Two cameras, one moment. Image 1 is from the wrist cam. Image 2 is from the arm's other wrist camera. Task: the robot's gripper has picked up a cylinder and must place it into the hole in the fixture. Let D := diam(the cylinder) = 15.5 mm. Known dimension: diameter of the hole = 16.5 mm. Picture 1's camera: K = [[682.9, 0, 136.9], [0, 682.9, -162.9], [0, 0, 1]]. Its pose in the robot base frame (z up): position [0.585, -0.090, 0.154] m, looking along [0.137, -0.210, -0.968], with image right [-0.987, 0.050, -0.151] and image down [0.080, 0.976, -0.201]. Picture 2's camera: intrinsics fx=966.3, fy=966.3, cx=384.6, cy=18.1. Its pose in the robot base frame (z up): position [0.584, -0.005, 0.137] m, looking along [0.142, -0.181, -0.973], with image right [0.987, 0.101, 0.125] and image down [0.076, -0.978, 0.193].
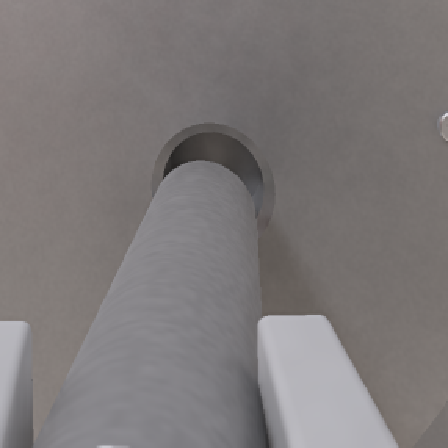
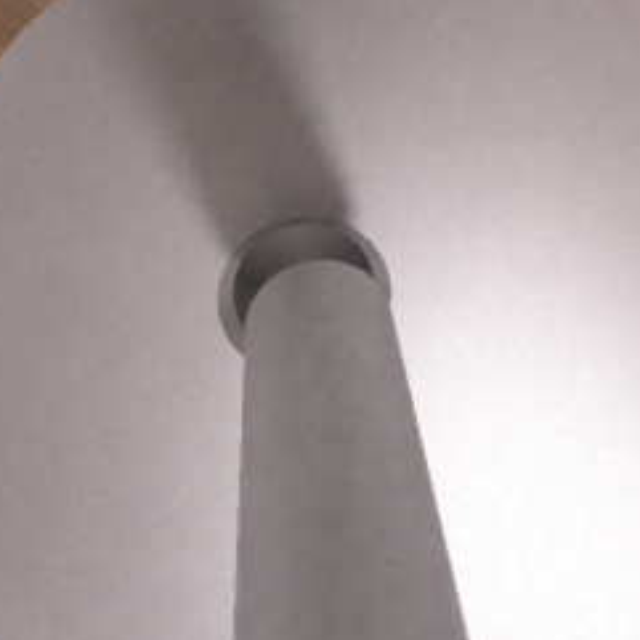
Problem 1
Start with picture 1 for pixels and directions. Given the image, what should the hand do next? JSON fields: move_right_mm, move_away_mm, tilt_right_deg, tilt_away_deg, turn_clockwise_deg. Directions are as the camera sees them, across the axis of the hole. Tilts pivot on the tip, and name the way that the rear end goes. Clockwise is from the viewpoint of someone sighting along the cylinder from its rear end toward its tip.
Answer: {"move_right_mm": 0.6, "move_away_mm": -1.7, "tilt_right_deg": 0, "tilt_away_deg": 2, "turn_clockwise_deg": 0}
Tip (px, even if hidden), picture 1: x=204, y=213
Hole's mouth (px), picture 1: x=212, y=188
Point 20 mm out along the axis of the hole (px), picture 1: x=205, y=233
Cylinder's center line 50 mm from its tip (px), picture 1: x=169, y=391
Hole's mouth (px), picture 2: x=305, y=298
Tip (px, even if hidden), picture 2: x=318, y=317
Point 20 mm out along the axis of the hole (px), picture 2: x=314, y=399
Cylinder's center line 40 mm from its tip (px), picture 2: x=350, y=635
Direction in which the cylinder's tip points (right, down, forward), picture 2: [-0.12, -0.23, 0.97]
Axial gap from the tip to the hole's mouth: 7 mm
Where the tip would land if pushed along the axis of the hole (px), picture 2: x=315, y=286
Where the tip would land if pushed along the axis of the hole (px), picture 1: x=206, y=198
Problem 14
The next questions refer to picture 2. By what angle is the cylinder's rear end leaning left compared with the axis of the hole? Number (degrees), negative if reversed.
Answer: 1
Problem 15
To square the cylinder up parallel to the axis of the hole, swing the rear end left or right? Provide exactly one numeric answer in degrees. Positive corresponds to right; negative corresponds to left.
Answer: 1
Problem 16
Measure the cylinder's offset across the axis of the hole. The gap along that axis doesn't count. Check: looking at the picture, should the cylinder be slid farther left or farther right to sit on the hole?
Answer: Farther left
